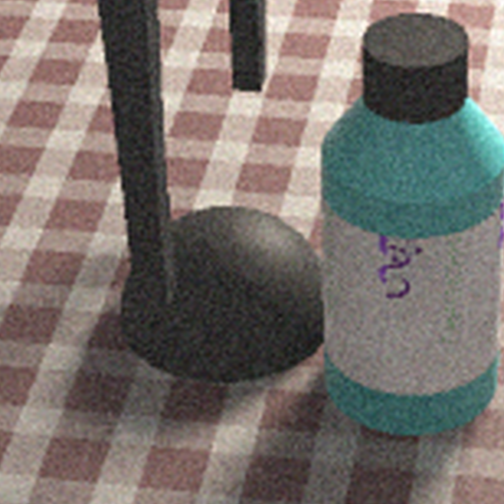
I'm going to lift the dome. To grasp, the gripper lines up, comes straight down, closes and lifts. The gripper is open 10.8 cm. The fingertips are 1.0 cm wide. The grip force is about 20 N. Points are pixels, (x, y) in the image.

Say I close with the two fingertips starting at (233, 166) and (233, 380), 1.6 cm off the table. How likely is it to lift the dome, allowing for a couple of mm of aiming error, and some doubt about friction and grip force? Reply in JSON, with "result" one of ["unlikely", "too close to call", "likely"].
{"result": "too close to call"}
